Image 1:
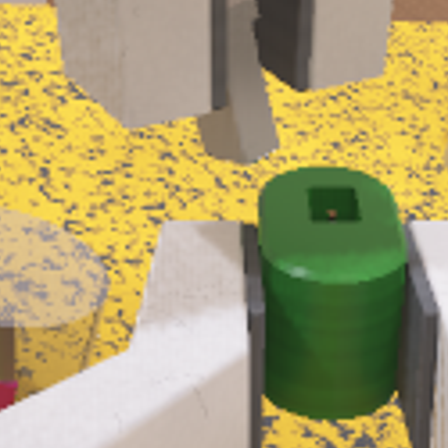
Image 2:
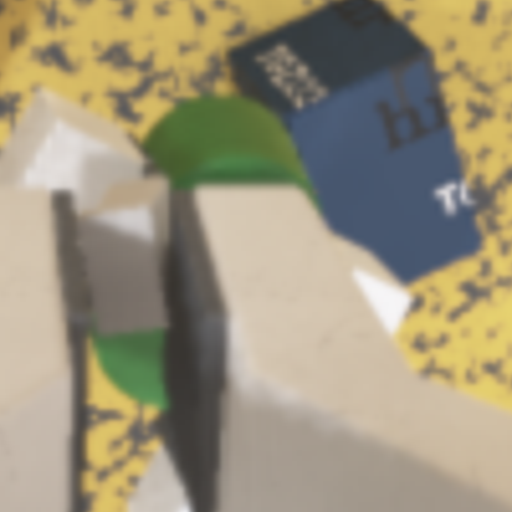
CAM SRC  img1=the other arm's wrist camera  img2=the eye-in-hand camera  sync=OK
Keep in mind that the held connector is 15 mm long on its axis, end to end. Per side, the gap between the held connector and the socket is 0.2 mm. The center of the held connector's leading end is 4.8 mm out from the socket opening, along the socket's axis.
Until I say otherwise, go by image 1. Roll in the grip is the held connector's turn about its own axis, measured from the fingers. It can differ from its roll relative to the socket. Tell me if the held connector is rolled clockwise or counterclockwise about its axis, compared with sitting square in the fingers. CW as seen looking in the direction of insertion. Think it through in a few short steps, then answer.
Across its tip, its midline runs from x=225, y=162 to x=259, y=142
Square in the fingers, that would run from x=222, y=161 to x=262, y=143
So it's rolled about 11° counterclockwise
Answer: counterclockwise
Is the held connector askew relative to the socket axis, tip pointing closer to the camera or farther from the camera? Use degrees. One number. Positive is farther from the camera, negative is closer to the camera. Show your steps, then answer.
If it were straight, the held connector would be seen about 64° from end-on
It's seen about 67° from end-on
Its back end leans 67 - 64 = 3° farther from the camera, so its tip points closer to the camera
Answer: -3
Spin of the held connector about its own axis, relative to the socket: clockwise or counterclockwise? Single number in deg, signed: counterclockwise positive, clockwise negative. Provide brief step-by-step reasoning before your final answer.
Across its tip, its midline runs from x=225, y=162 to x=259, y=142
Matched to the socket, that would run from x=219, y=157 to x=265, y=147
So it's rolled about 39° counterclockwise
Answer: 39
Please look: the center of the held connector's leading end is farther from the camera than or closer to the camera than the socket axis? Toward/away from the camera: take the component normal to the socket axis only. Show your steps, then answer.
Image 1: tip at x=242, y=152, socket at x=333, y=204
Image 2: tip at x=145, y=223, socket at x=227, y=267
Let g be the gap along the axis, d the offset away from image 1's camera, and s the offset to the right in image 1
s ≈ -9.0 mm
In image 1 it looks 4.6 mm out along the axis: 0.88 g + 0.47 d + 0.02 s = 4.6
In image 2 it looks -5.0 mm out along the axis: 0.4 g - 0.59 d + 0.7 s = -5.0
Solving: g = 4.9 mm, d = 1.1 mm
Answer: farther
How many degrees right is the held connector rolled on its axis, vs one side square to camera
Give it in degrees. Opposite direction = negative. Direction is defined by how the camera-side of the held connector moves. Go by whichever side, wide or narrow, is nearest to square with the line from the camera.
34
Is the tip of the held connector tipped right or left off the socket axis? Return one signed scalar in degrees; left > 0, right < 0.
-14
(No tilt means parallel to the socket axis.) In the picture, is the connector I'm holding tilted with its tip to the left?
No
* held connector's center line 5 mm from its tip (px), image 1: x=230, y=105
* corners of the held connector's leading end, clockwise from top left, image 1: x=202, y=155, x=237, y=137, x=283, y=149, x=248, y=168
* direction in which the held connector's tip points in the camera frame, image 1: [0.24, 0.85, 0.47]
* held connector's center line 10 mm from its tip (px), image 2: x=131, y=254
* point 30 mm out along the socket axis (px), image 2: x=281, y=443
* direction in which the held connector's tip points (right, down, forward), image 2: [0.18, -0.26, 0.95]
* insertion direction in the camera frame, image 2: [0.00, -0.41, 0.91]
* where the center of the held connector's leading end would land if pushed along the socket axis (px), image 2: x=140, y=201
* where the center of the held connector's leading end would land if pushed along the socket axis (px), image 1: x=242, y=196
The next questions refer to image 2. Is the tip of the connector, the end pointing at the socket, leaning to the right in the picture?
Yes
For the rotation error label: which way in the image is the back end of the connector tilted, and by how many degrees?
Left, 8°
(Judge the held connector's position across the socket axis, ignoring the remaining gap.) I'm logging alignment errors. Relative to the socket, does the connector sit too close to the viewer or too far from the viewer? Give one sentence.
It sits too close to the viewer.
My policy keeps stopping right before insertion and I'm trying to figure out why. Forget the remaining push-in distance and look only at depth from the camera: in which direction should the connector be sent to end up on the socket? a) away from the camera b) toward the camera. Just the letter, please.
a
